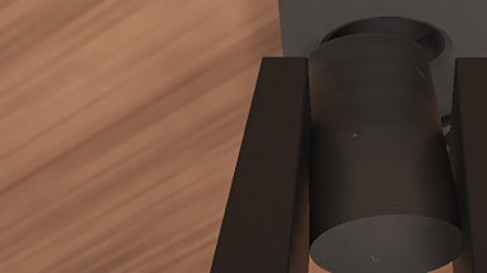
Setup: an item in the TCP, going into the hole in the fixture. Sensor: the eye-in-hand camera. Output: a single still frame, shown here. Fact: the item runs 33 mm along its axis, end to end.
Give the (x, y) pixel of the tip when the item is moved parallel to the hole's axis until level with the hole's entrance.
(367, 50)
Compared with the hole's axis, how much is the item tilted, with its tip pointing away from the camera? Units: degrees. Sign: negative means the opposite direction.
3
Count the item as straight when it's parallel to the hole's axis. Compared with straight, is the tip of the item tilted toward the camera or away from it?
The tip is tilted 3° away from the camera.
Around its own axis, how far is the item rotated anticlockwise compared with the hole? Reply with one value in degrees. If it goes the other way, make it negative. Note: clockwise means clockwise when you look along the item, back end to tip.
-1
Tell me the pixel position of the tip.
(367, 60)
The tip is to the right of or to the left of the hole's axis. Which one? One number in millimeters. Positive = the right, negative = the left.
-2.5
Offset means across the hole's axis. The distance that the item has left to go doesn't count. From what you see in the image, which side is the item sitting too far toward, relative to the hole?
The left
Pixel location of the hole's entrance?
(386, 49)
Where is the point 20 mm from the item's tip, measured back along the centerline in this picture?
(379, 162)
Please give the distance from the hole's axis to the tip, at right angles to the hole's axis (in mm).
2.5 mm
